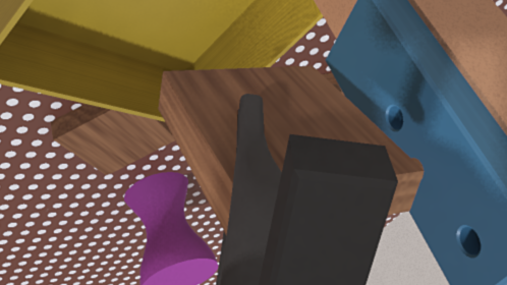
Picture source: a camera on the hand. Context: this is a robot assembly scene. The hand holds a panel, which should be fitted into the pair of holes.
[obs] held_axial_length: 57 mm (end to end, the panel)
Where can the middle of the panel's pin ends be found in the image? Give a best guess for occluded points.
(373, 127)
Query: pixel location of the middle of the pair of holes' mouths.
(428, 175)
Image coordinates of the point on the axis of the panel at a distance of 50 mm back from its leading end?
(217, 143)
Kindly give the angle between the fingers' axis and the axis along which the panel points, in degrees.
66.2 degrees
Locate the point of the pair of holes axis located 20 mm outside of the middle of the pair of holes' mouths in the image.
(371, 185)
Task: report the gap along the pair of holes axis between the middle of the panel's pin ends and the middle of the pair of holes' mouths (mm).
9.6 mm
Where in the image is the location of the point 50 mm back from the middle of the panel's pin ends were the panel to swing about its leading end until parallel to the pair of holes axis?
(217, 148)
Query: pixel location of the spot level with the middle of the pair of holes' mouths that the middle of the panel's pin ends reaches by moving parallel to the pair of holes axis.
(399, 124)
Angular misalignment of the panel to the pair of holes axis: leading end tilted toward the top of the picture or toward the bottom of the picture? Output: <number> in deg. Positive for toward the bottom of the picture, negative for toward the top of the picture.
+1.5
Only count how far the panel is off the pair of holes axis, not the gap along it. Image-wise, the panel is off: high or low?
High
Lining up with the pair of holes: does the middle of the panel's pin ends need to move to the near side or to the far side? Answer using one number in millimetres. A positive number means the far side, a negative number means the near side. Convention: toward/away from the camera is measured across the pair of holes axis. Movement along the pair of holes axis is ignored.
-8.4
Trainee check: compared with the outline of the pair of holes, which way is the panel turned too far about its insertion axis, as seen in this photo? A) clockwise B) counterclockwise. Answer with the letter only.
B
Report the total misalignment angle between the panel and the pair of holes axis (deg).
1.8 degrees
